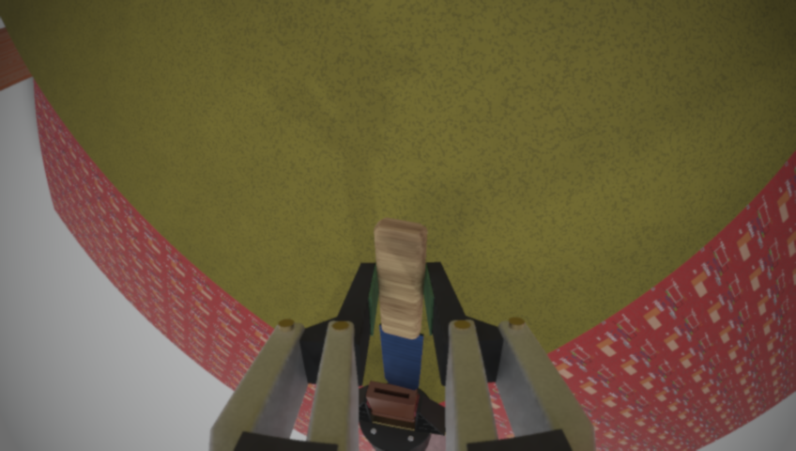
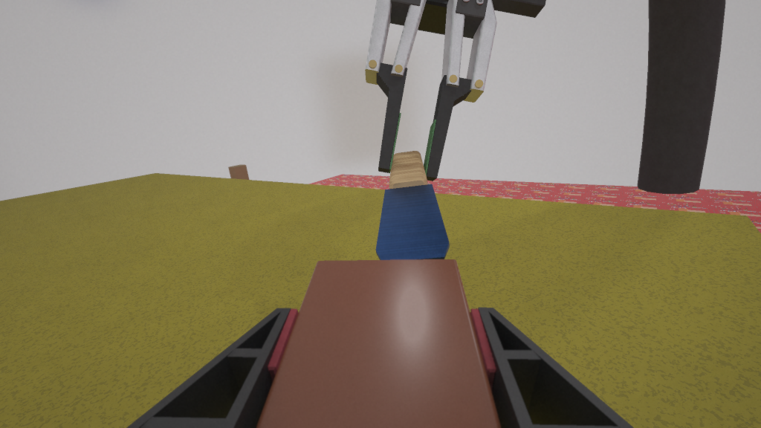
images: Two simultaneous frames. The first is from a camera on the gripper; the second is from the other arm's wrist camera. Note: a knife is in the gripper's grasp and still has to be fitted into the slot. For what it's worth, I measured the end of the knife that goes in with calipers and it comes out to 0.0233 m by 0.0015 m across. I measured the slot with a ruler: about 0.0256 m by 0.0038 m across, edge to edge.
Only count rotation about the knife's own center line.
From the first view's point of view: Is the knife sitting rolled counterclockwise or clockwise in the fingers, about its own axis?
clockwise
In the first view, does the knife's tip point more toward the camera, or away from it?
away
